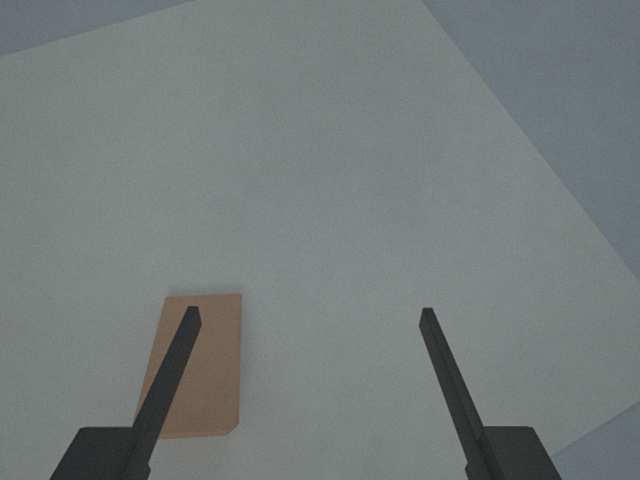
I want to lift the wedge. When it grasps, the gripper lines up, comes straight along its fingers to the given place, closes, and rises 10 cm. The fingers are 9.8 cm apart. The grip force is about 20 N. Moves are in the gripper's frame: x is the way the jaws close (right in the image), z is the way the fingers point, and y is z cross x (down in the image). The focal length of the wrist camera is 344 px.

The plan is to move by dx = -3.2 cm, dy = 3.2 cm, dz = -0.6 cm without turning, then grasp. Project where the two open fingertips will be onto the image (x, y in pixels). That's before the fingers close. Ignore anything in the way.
(140, 374) and (346, 374)

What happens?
It's held firmly, and lifts cleanly.

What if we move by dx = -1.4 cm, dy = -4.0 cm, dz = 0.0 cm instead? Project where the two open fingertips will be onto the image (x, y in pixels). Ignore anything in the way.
(148, 238) and (403, 241)
